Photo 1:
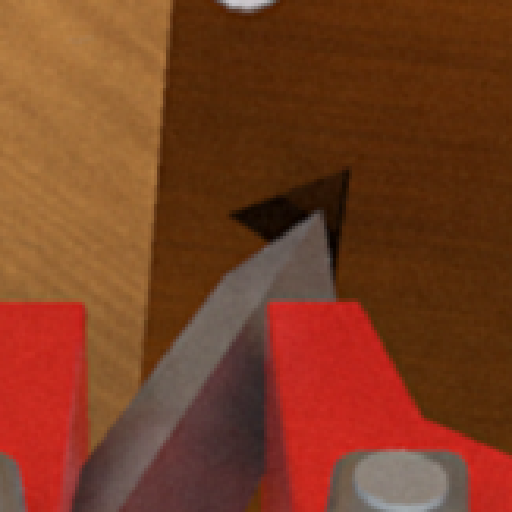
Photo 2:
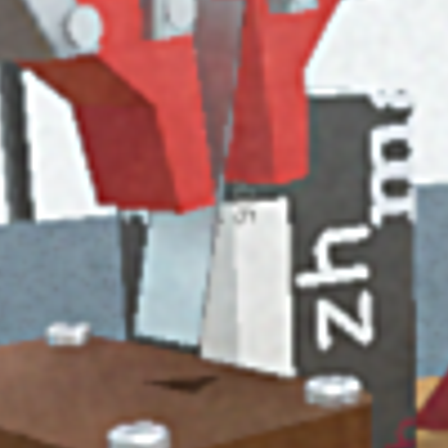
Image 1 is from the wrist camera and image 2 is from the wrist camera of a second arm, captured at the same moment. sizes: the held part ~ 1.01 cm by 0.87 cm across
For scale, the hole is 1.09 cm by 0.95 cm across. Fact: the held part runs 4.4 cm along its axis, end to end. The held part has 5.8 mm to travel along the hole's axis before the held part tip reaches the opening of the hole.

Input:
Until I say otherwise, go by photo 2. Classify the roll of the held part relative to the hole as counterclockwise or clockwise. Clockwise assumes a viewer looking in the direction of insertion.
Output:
counterclockwise
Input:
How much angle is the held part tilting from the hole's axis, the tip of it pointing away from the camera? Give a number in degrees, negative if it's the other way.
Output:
-7
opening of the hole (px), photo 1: (303, 223)
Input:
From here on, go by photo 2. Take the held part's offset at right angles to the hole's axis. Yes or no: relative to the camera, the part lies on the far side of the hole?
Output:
Yes
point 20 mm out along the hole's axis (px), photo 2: (178, 234)
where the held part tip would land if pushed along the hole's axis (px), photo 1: (297, 240)
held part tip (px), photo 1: (295, 272)
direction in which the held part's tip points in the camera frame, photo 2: [-0.14, 0.98, 0.14]
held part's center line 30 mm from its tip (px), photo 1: (167, 468)
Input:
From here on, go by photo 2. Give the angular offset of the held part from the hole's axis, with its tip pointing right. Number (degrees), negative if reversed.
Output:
-11
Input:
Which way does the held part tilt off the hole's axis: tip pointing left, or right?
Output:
left
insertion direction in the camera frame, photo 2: [0.04, 0.96, 0.27]
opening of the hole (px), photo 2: (186, 383)
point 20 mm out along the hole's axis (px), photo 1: (294, 345)
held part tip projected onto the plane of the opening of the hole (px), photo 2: (180, 381)
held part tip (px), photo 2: (178, 339)
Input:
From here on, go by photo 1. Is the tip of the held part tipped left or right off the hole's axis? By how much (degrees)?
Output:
right, 13°
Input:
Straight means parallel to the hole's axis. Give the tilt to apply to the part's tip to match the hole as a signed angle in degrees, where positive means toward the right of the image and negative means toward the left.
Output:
-13°
